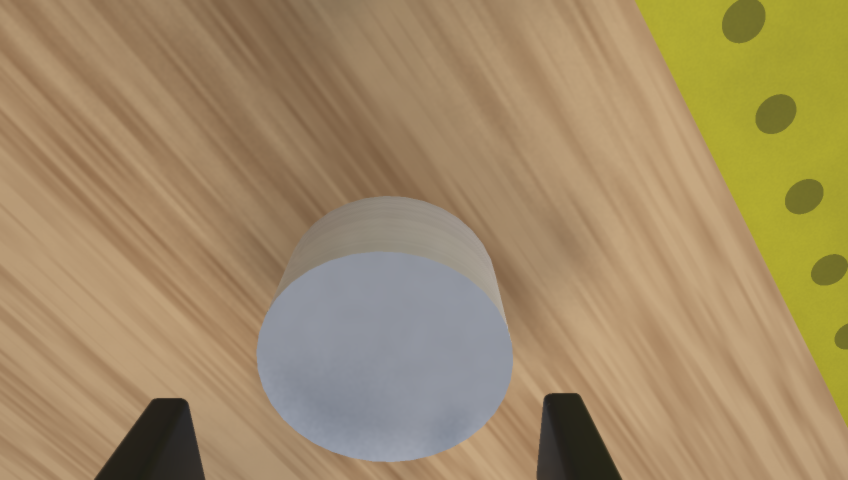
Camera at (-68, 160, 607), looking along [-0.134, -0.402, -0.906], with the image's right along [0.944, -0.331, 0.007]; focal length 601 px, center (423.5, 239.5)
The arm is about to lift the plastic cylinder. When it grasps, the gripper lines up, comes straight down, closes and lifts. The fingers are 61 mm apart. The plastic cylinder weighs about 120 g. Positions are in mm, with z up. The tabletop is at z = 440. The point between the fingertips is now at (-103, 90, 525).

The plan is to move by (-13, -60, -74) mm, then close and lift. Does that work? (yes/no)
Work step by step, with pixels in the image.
Open fingertips: (324, 419) and (507, 417)
Their height above the table: 11 mm
Way in: clear.
The fingers overlap it by 26 mm from their tips.
They only catch its edge, so the first finger pushes it aside.
Answer: no

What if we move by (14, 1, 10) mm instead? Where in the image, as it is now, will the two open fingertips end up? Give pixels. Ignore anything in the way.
(251, 460) and (634, 455)

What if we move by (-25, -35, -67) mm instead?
(253, 386) and (451, 384)

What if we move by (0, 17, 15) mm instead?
(104, 432) and (528, 427)

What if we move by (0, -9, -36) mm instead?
(266, 361) and (522, 358)

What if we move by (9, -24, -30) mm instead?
(321, 415) and (577, 412)

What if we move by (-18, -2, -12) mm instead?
(143, 430) and (446, 426)
